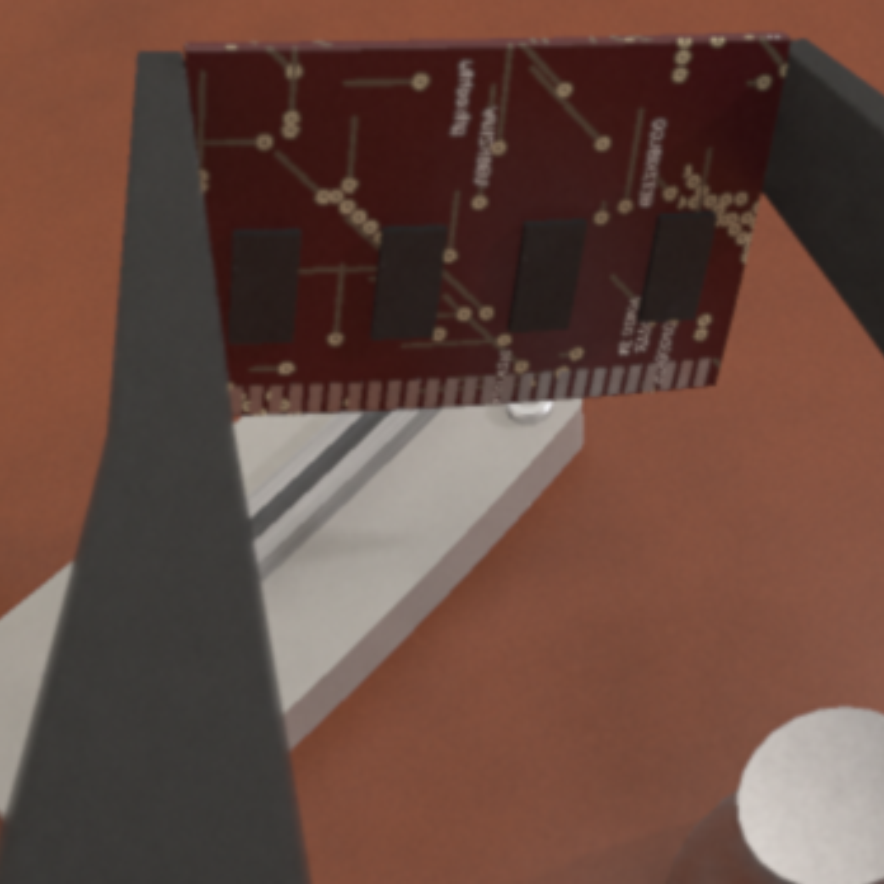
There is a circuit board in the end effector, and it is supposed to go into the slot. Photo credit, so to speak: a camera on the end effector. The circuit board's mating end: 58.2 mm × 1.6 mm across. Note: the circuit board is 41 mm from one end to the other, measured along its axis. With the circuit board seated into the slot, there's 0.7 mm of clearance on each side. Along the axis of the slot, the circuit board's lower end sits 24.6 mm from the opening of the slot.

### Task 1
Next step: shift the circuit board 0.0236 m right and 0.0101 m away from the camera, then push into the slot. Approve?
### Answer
No. That move goes the wrong way. Tilt the circuit board's top 14.9 degrees left and 9.5 degrees towards the camera, pivoting on its lower end. Twist it 39.0 degrees counterclockwise, as seen from its top. Shift the circuit board 0.0236 m left and 0.0101 m away from the camera. Then push it straight in.
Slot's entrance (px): [264, 518]
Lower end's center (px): [456, 404]
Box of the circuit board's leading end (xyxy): [183, 379, 708, 418]
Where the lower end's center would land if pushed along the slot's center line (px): [474, 537]
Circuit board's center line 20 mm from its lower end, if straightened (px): [436, 268]
